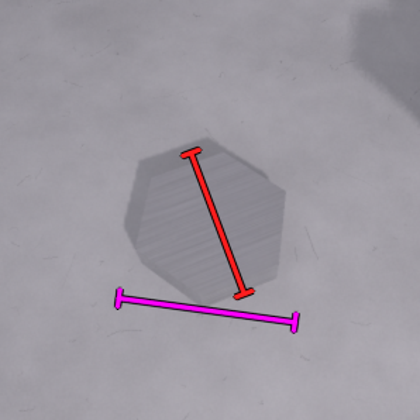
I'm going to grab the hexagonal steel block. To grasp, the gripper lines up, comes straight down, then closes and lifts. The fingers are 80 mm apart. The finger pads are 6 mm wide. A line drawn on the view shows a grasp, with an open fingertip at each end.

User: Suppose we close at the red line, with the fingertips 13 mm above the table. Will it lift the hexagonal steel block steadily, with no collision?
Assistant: Yes
